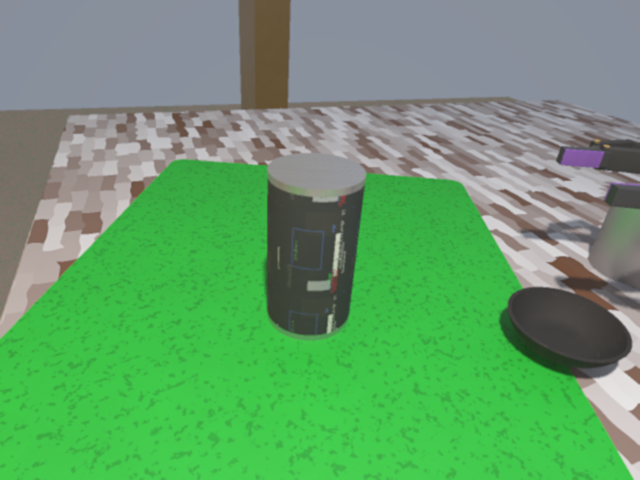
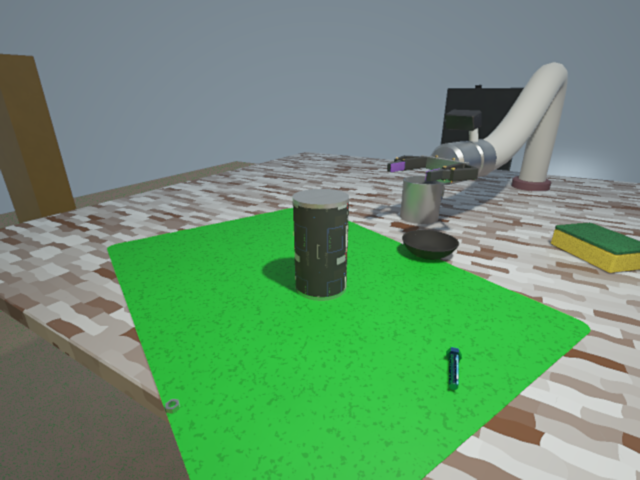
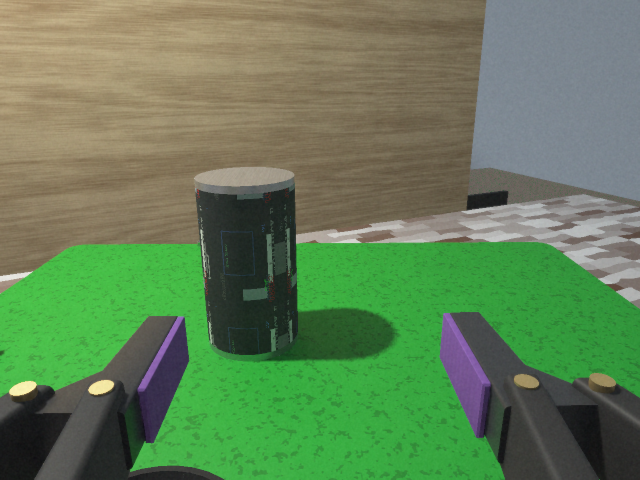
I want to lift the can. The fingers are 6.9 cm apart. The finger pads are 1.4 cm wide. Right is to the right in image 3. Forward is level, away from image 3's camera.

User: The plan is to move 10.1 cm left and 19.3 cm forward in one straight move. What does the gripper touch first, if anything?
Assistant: The can

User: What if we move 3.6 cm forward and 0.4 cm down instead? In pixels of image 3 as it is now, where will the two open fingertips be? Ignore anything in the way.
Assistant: (216, 294) and (415, 291)

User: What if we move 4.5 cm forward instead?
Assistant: (220, 273) and (411, 271)

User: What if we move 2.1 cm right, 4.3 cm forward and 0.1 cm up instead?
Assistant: (278, 272) and (471, 270)
